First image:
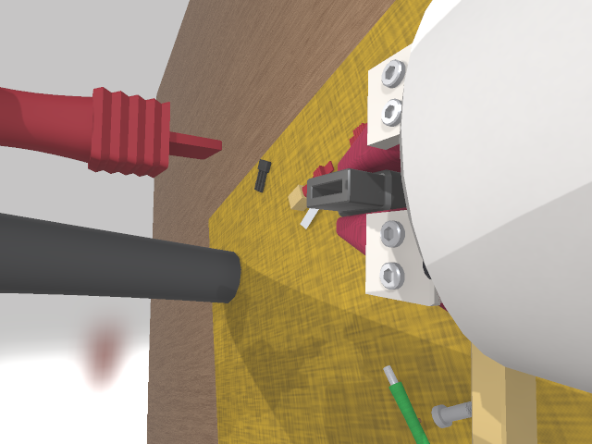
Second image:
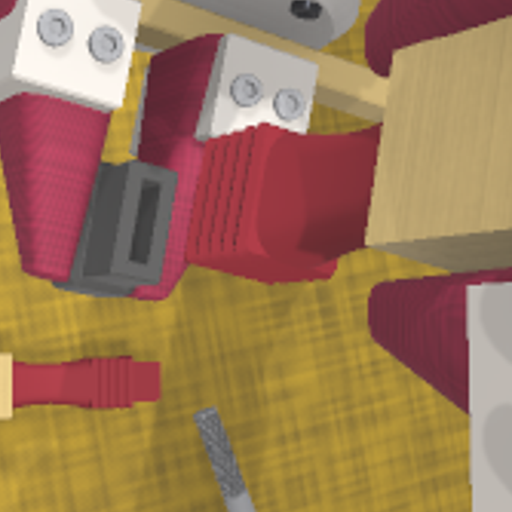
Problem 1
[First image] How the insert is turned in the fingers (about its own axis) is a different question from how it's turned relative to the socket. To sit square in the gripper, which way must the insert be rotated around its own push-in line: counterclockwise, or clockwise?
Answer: It must be rotated counterclockwise, by 11 degrees.

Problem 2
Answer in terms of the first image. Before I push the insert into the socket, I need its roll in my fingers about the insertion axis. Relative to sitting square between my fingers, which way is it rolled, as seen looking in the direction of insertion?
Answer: Clockwise

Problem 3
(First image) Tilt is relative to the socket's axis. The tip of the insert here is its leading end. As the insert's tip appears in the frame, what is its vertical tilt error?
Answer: Tip tilted up

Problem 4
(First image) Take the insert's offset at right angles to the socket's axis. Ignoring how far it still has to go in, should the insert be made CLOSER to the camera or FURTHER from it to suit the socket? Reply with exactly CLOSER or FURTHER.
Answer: CLOSER

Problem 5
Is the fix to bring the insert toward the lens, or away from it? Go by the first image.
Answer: Toward the lens, 4.9 mm.

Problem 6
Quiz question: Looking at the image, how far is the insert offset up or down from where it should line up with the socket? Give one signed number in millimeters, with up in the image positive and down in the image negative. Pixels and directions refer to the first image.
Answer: +4.6 mm
